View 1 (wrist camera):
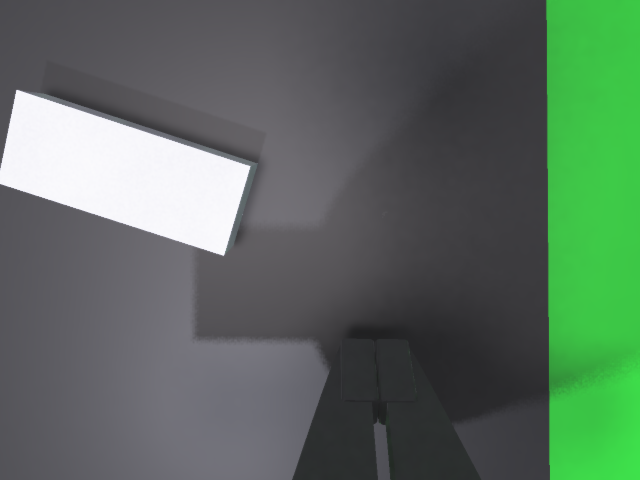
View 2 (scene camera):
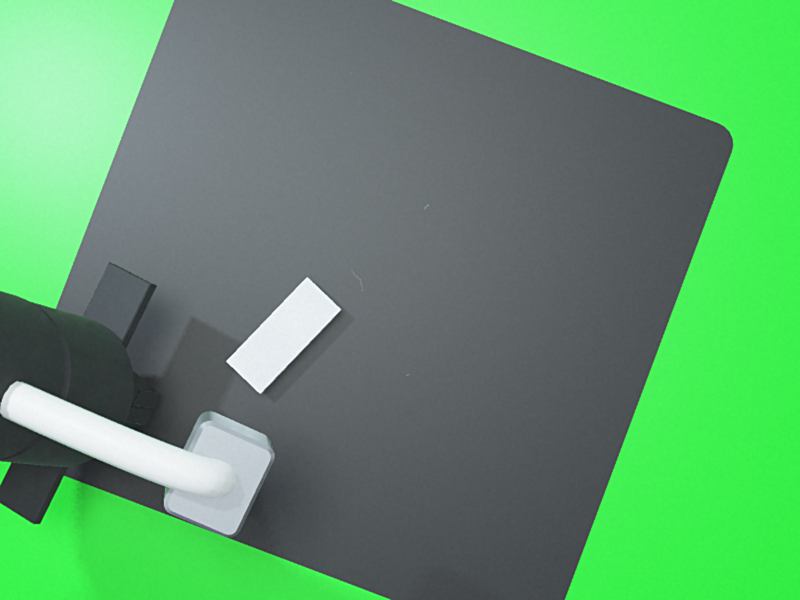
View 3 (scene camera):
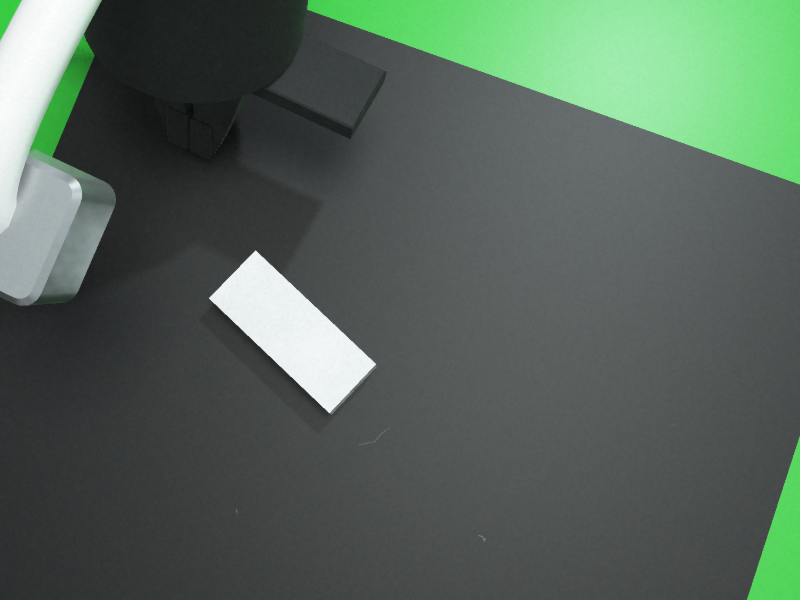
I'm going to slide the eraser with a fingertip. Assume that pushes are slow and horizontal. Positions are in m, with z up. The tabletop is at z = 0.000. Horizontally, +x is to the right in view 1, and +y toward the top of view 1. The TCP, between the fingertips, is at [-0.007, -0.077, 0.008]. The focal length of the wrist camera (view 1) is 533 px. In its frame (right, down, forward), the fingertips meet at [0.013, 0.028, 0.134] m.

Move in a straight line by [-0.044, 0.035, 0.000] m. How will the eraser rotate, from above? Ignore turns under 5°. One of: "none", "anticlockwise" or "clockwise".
none

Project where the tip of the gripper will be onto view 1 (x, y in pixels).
[195, 212]

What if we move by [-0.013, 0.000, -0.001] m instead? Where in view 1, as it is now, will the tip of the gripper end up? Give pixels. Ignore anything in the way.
[322, 349]

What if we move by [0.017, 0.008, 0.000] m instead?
[443, 320]
